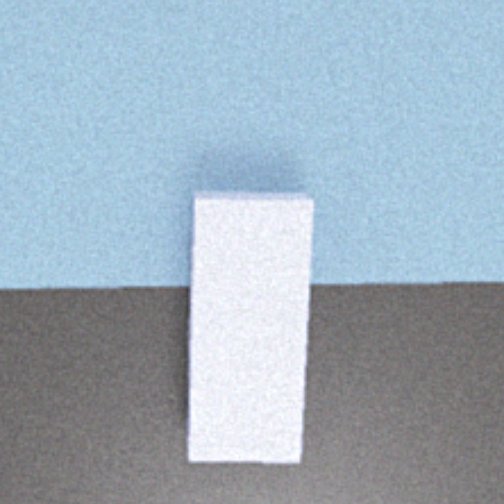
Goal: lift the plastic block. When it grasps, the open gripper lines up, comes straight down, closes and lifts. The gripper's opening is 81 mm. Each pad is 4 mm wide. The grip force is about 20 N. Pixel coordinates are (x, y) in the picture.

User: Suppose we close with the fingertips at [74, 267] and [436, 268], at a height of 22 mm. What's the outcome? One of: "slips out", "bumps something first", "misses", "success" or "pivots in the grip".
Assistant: misses
